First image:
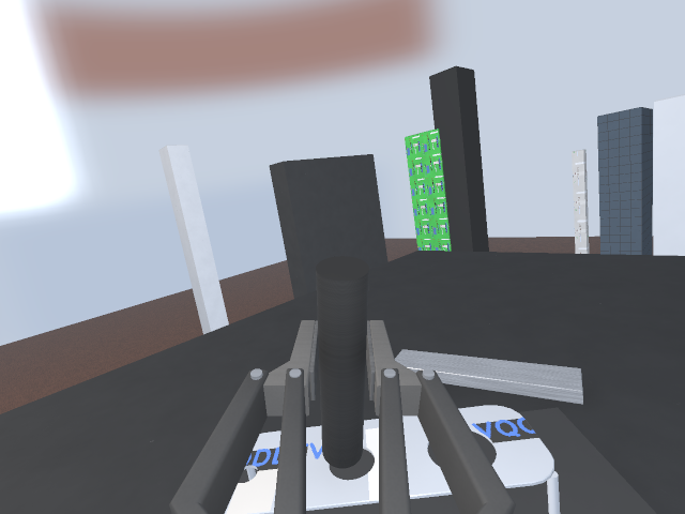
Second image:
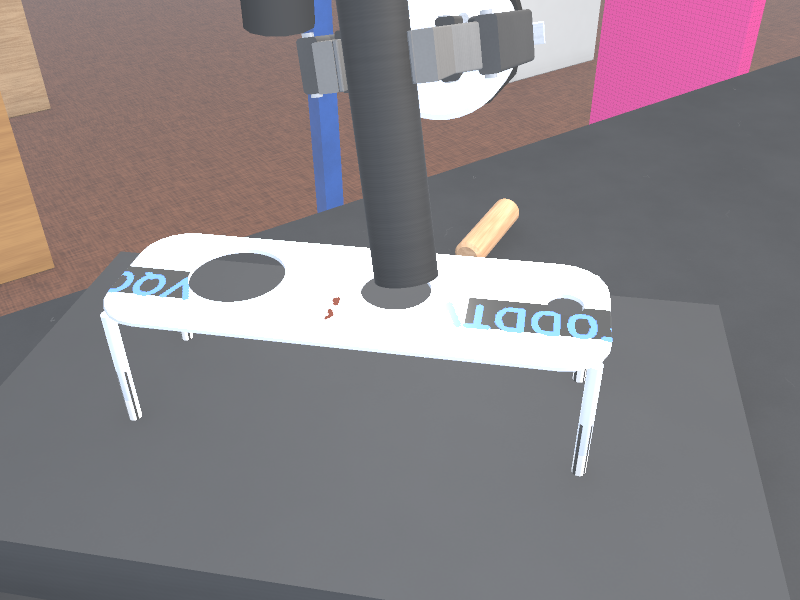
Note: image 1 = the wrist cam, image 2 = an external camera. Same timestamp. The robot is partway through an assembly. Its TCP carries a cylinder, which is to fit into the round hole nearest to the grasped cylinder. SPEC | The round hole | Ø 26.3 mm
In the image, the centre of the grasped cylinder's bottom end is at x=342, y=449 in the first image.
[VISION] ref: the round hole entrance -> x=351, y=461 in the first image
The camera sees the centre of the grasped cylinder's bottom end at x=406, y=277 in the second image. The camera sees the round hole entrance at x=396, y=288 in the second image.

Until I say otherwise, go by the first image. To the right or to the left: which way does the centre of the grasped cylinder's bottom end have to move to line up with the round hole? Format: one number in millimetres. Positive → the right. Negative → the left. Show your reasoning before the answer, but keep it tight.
Lower end at x=342, y=449, round hole at x=351, y=461
Gap along the axis ≈ 6.8 mm
Pushed straight in, it lands at x=344, y=459
Its miss has a component of 7.0 px to the left
Scale that way ≈ 1.76 px/mm
Offset = 7.0 / 1.76 = 4.0 mm
So: 4.0
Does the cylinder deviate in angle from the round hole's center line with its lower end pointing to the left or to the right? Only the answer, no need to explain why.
Left
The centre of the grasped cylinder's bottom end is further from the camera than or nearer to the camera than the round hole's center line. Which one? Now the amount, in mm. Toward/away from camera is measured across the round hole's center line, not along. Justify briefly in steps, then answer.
The first image: lower end at x=342, y=449, round hole at x=351, y=461
The second image: lower end at x=406, y=277, round hole at x=396, y=288
Let g be the gap along the axis, d the offset away from the first image's camera, and s the offset to the right in the first image
s ≈ -4.0 mm
In the first image it looks 7.0 mm out along the axis: 0.77 g + 0.64 d + 0.01 s = 7.0
In the second image it looks 3.9 mm out along the axis: 0.83 g - 0.56 d + 0.03 s = 3.9
Solving: g = 6.8 mm, d = 2.9 mm
So: Further, 2.9 mm
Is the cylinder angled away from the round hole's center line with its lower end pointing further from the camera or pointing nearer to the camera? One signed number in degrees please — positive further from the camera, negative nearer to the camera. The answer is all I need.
16
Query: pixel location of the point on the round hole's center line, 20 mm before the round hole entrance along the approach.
x=346, y=430
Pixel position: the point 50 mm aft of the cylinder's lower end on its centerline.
x=342, y=383
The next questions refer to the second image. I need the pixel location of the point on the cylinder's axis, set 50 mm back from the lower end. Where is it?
x=388, y=138
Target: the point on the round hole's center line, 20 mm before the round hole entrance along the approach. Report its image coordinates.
x=395, y=242
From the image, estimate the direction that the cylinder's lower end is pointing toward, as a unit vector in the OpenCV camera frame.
[0.12, 0.94, 0.32]
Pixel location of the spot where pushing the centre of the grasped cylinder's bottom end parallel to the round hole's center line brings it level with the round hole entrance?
x=406, y=293
